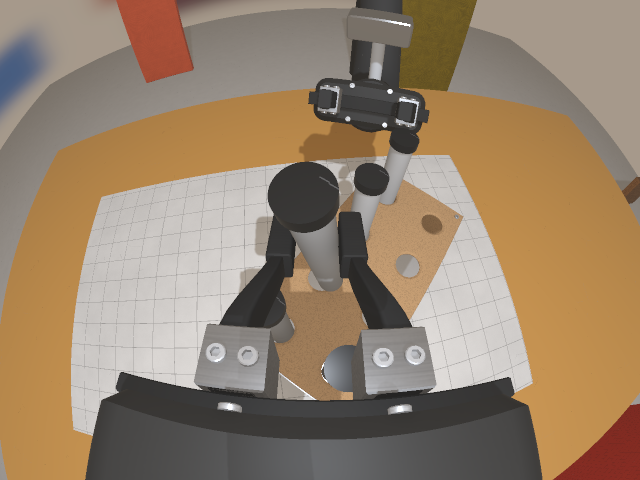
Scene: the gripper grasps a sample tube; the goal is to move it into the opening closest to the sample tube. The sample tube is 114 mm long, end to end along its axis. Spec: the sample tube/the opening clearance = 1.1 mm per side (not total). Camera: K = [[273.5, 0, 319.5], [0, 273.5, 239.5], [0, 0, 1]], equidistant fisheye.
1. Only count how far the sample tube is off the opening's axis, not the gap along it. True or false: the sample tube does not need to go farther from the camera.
False

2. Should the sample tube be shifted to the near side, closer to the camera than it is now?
No

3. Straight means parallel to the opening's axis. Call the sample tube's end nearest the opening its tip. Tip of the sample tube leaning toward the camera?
No

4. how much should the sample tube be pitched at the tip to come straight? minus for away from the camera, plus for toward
+8°

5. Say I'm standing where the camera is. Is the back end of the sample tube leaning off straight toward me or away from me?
Toward

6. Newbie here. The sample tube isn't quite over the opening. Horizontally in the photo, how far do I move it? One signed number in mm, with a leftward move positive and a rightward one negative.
+6.2 mm

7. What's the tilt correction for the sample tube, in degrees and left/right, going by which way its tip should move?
6° left

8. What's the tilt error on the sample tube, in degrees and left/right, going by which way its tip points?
6° right
